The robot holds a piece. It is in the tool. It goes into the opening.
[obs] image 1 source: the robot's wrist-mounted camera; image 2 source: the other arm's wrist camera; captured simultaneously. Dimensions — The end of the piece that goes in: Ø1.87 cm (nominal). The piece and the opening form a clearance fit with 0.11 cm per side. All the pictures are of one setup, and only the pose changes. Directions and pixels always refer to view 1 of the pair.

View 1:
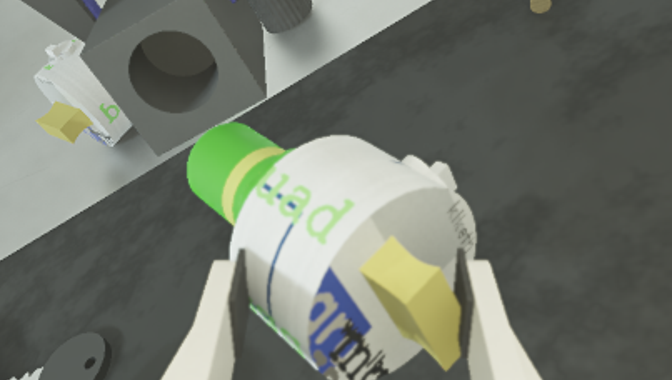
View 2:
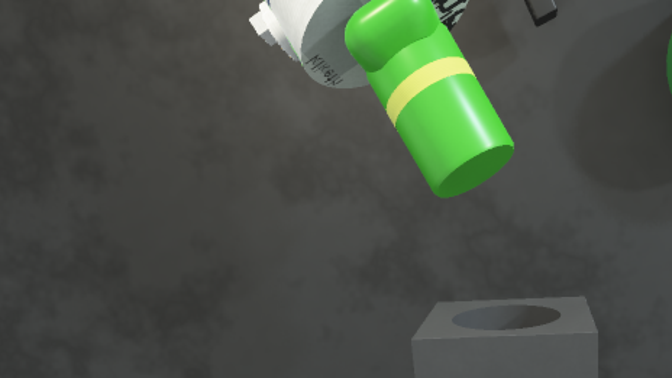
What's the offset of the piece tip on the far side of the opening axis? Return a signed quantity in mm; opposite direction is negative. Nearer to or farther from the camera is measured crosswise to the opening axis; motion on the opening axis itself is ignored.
8

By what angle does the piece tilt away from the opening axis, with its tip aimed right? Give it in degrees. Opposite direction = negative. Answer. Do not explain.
-32

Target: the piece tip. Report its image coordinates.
(223, 161)

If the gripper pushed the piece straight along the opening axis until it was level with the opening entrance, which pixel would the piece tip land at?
(225, 110)

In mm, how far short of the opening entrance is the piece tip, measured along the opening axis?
26 mm

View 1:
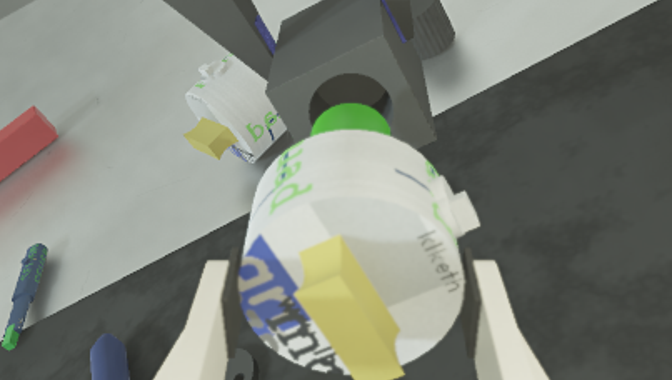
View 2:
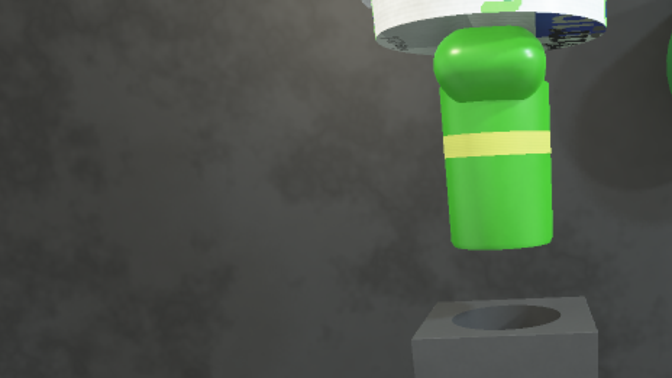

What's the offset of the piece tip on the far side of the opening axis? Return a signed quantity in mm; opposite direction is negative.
0

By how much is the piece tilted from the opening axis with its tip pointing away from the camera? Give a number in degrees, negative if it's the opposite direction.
0

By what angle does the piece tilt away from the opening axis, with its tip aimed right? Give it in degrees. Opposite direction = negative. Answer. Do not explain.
0

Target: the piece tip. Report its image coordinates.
(351, 138)

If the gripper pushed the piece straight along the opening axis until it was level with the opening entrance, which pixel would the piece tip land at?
(351, 112)

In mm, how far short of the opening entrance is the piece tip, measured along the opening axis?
14 mm

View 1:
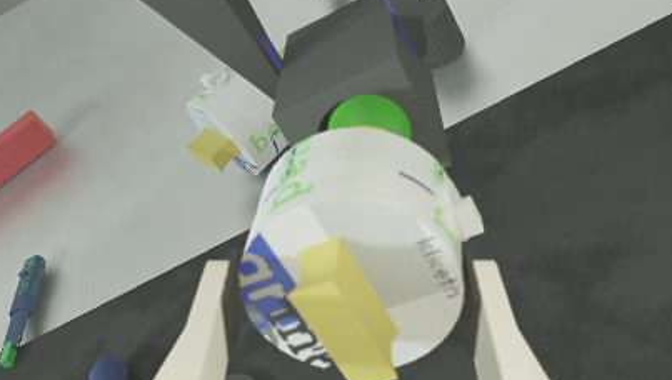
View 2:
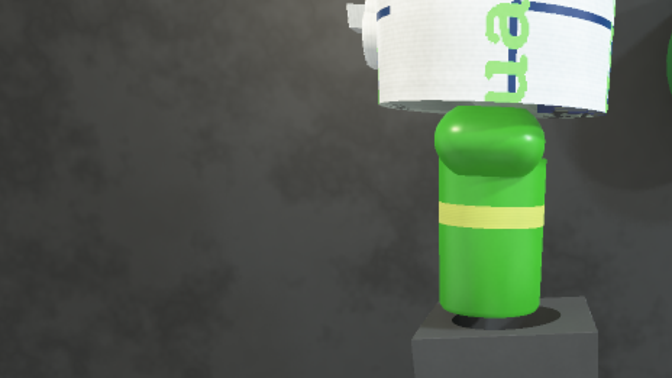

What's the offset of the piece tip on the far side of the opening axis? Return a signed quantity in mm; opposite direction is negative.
-3

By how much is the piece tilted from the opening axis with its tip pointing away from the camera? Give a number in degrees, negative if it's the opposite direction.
-2

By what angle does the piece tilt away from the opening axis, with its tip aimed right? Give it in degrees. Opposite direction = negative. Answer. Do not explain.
5

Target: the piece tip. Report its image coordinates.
(369, 129)

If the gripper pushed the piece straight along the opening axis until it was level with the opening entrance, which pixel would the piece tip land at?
(369, 124)

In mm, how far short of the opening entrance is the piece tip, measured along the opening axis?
3 mm

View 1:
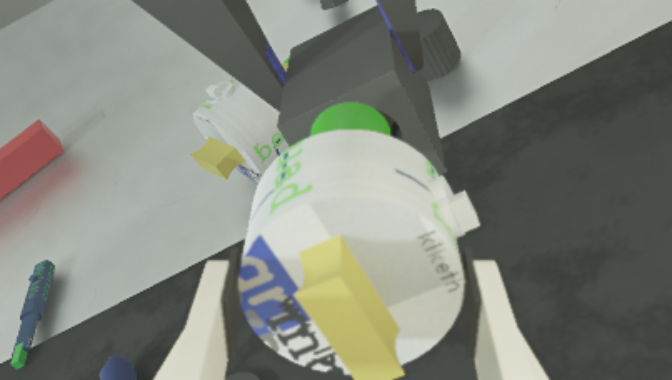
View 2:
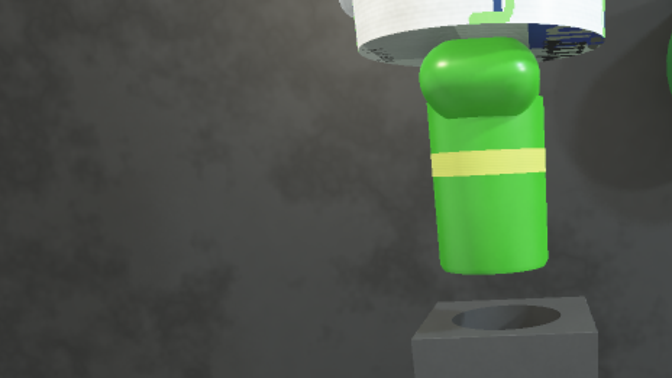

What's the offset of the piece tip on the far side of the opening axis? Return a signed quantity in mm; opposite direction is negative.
-8

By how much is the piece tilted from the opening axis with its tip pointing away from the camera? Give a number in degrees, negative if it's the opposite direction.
0

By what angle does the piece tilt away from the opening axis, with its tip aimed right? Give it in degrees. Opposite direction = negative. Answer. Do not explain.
0

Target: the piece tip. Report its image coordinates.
(350, 137)

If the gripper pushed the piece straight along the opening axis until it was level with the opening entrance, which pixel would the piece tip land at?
(350, 117)

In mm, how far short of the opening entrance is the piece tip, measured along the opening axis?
11 mm

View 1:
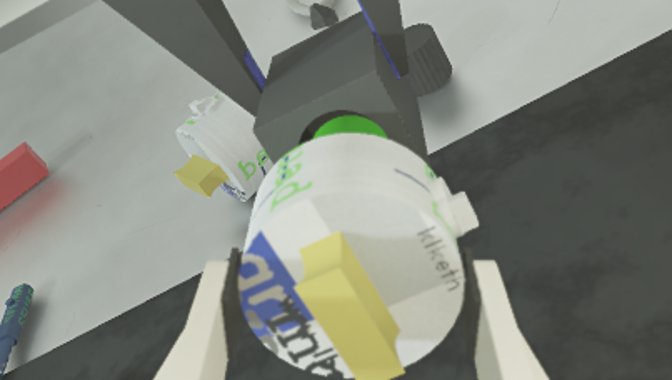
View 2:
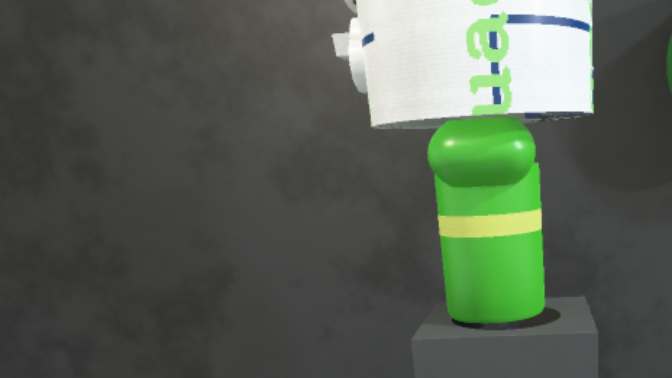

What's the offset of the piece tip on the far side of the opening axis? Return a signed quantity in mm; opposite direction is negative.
-1

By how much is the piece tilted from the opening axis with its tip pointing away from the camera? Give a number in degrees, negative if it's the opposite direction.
1

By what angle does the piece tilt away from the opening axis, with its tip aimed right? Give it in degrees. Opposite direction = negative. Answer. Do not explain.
0

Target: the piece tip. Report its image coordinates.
(350, 151)

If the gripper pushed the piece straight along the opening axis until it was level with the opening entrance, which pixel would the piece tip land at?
(350, 149)

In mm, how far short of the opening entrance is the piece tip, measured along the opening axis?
1 mm

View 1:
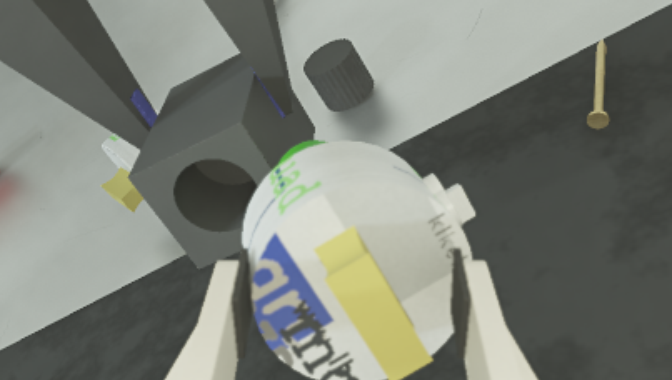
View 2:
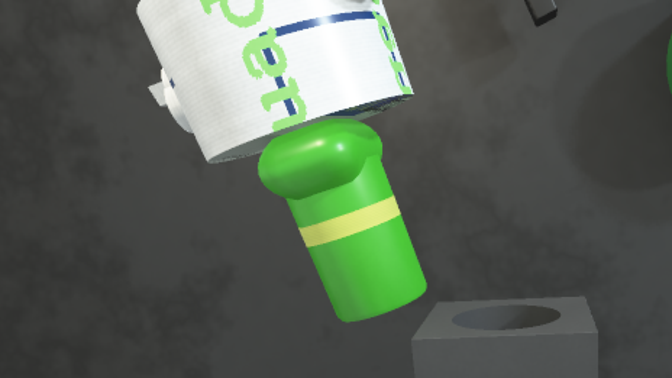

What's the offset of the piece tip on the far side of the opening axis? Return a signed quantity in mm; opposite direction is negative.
-12

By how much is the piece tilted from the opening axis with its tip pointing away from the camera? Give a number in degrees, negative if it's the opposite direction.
12

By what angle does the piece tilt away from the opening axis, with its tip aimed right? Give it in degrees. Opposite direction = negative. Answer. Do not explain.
-9

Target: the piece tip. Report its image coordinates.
(314, 177)

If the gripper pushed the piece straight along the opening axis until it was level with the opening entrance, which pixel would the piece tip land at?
(314, 171)

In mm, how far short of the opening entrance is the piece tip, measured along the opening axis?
2 mm
